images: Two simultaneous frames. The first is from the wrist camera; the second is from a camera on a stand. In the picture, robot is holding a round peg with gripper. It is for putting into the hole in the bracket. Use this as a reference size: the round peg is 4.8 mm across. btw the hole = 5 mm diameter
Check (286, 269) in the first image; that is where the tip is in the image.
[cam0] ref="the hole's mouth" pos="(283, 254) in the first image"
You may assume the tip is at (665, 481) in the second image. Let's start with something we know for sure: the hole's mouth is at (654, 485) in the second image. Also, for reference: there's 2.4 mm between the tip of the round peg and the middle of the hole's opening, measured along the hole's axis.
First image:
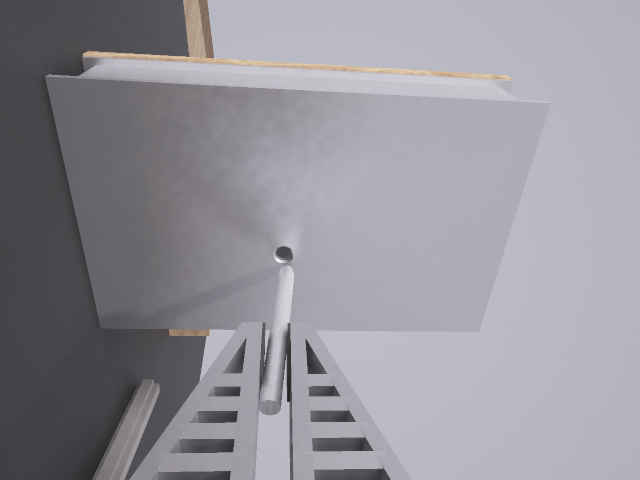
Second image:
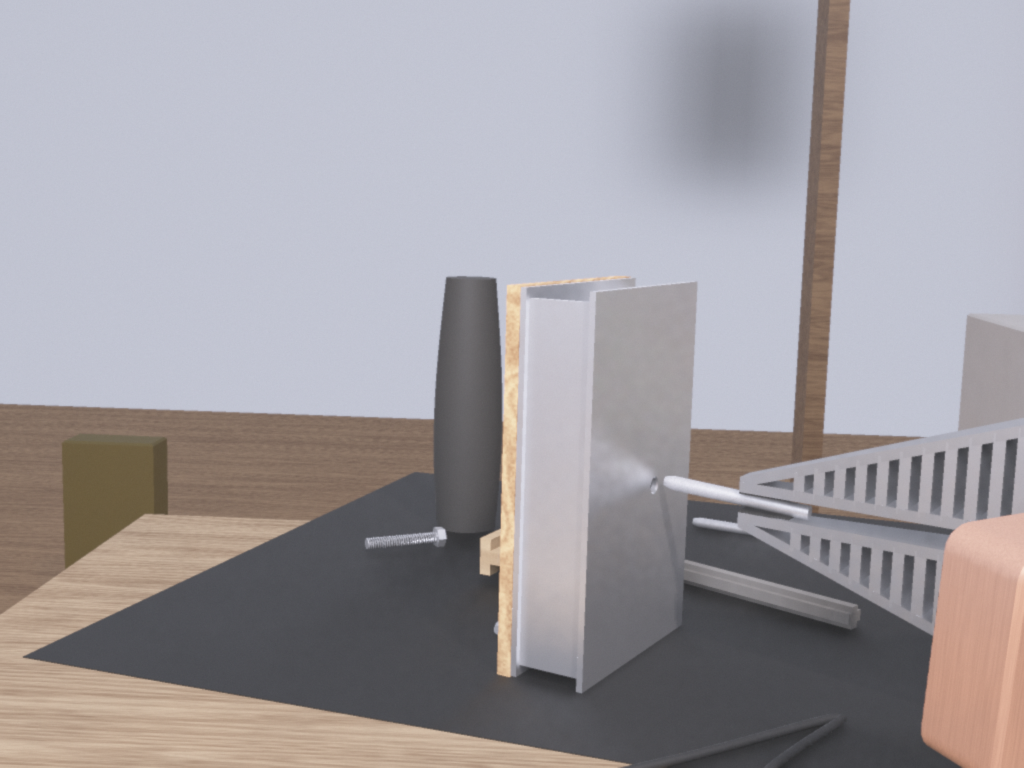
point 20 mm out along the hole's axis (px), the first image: (283, 295)
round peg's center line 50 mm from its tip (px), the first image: (269, 404)
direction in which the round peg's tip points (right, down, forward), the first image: [0.01, -0.52, 0.86]
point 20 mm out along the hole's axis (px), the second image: (709, 493)
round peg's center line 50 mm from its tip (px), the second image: (807, 512)
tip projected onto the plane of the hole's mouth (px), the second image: (659, 480)
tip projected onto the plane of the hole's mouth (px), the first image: (286, 265)

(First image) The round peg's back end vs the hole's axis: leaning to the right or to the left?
left

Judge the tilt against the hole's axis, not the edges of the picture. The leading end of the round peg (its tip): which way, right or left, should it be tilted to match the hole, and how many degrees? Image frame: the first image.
Left, 4°

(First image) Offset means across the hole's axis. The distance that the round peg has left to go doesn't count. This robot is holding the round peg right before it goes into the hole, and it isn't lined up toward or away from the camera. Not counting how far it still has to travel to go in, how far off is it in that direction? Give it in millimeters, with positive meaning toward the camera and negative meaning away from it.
-3.9 mm

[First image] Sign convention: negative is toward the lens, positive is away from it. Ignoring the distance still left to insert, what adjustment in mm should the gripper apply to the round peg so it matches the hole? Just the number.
-3.9

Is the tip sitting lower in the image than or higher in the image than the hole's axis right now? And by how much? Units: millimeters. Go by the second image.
higher, 1.9 mm

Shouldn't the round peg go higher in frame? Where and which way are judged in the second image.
No

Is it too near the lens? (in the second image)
No
